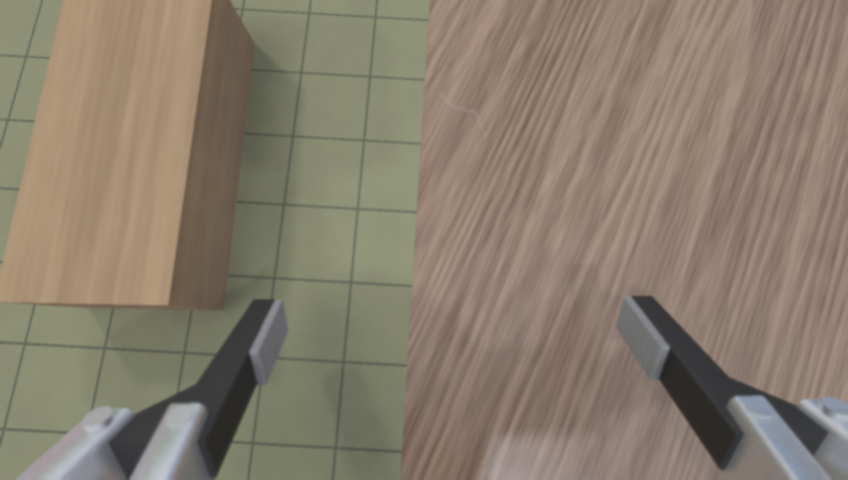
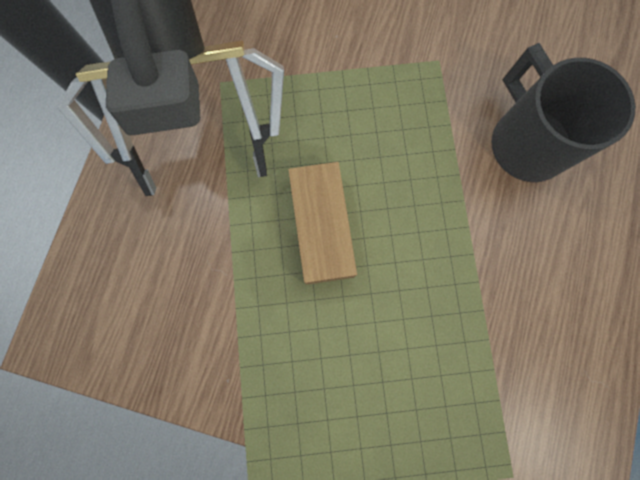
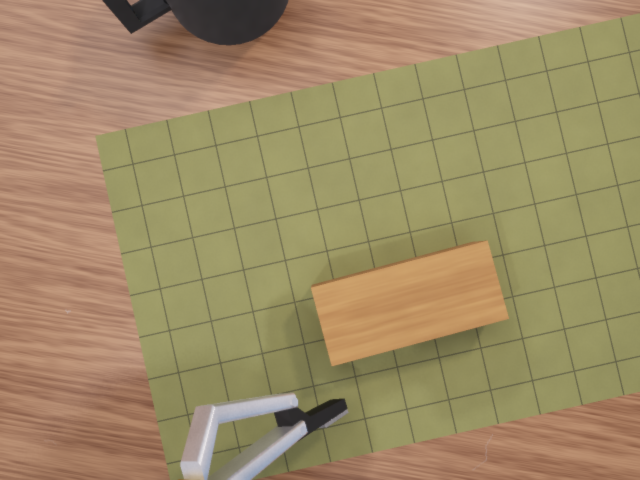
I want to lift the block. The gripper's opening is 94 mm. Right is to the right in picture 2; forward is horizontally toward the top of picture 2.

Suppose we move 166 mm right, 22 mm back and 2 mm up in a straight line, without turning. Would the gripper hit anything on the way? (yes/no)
yes
